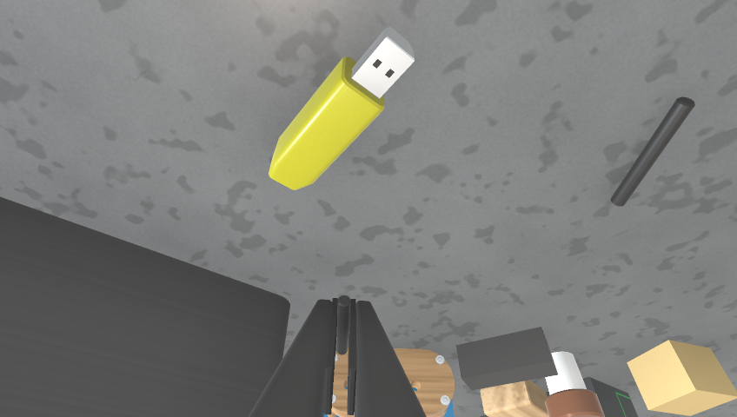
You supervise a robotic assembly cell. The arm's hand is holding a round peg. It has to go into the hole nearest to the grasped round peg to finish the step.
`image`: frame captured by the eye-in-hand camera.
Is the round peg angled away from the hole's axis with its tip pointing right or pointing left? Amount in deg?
Left, 1 degree

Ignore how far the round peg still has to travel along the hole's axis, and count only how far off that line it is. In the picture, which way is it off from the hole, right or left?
left

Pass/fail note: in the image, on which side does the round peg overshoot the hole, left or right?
Left
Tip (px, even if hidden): [342, 349]
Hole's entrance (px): [348, 384]
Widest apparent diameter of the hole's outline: 10 px
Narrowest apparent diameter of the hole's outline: 10 px
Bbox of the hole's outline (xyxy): [343, 379, 353, 389]
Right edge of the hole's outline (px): [353, 384]
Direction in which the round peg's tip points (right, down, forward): [-0.07, 0.70, 0.71]
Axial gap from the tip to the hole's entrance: 35.9 mm
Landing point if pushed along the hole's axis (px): [342, 386]
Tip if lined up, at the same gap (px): [349, 348]
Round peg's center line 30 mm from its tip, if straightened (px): [342, 309]
